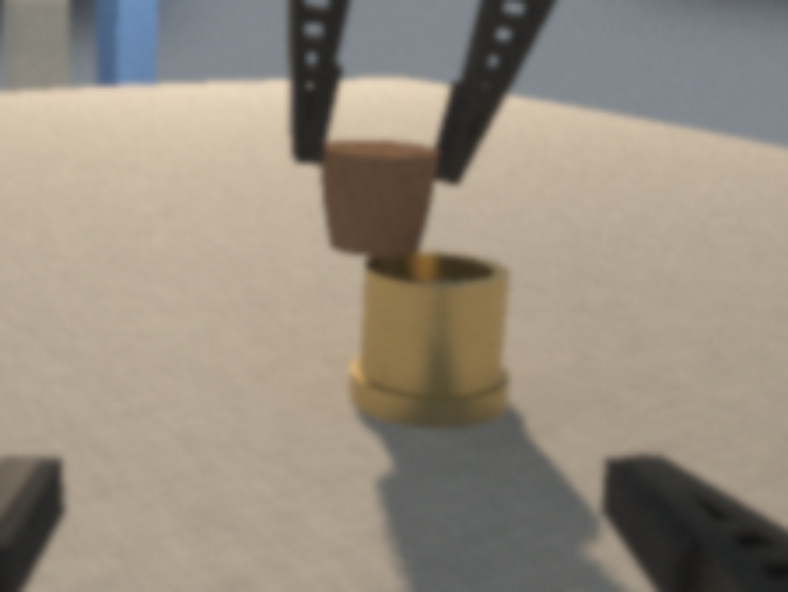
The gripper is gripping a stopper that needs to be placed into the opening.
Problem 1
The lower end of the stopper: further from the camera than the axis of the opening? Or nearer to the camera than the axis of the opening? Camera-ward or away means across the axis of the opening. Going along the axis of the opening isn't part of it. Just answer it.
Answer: further
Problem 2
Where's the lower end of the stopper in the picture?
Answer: (374, 246)
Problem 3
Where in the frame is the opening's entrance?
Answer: (437, 267)
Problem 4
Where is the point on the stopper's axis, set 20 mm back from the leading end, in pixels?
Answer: (378, 158)
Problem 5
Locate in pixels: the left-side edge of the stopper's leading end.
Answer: (329, 244)
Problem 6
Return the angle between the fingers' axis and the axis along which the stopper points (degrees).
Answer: 14°
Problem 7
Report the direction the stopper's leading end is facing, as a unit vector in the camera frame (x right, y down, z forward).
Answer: [-0.03, 0.95, 0.31]
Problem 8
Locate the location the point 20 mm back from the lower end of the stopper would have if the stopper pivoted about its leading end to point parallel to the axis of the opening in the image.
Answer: (378, 158)
